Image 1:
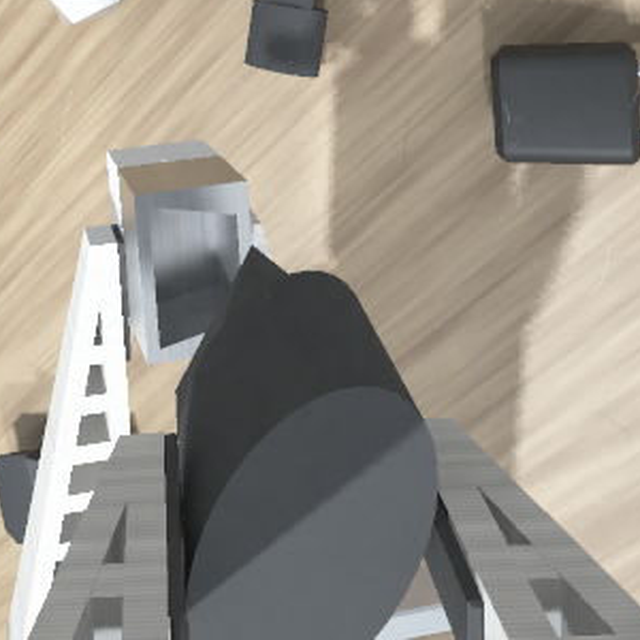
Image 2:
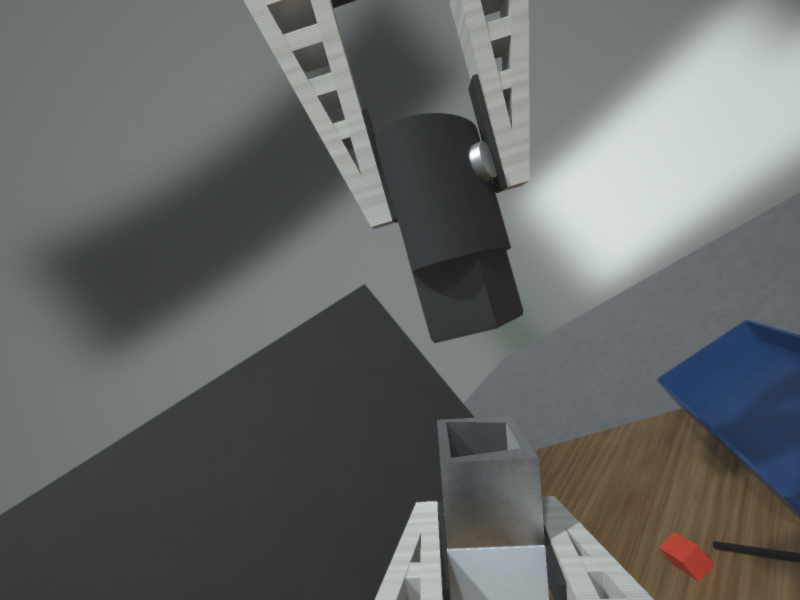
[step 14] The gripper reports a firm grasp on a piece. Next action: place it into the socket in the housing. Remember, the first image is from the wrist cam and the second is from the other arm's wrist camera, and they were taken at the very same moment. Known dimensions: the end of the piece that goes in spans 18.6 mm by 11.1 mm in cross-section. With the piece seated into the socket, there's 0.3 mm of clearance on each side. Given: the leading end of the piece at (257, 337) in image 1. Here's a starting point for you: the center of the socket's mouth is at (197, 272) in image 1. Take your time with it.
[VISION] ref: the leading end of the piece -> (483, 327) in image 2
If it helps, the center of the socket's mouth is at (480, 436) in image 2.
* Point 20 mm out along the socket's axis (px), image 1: (241, 340)
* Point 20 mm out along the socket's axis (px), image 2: (472, 326)
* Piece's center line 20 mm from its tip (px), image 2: (452, 220)
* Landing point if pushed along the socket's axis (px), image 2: (491, 435)
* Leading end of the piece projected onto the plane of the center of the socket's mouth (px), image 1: (212, 271)

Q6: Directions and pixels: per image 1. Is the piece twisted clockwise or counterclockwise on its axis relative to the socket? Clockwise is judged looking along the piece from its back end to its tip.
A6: Clockwise

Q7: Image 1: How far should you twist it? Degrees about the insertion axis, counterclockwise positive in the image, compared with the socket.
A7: +31

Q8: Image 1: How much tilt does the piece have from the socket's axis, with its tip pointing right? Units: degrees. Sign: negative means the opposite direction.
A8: +11

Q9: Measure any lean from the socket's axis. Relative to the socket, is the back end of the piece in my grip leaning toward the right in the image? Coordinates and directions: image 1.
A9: No

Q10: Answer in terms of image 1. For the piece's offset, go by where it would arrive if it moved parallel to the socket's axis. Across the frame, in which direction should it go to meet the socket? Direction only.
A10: left

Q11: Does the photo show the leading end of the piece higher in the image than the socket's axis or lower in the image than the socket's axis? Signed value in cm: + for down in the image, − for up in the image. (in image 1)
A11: 0.00

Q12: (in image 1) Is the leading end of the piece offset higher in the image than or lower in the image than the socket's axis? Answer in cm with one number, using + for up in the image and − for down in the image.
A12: 0.00

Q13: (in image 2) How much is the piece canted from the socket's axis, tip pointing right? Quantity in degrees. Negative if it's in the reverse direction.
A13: +11

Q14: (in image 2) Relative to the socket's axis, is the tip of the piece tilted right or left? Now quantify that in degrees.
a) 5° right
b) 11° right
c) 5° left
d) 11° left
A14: b

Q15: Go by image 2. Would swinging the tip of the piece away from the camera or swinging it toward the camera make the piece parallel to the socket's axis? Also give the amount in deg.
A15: 0°
